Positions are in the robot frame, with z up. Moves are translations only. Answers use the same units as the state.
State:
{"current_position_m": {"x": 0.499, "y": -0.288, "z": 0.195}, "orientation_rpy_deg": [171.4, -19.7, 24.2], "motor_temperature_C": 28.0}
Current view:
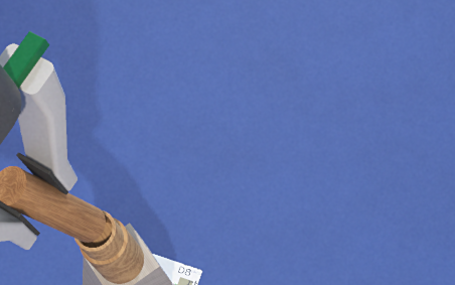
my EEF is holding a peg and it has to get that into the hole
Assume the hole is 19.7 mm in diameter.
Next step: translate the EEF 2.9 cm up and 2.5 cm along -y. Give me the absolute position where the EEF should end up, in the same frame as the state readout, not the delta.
{"x": 0.499, "y": -0.313, "z": 0.224}
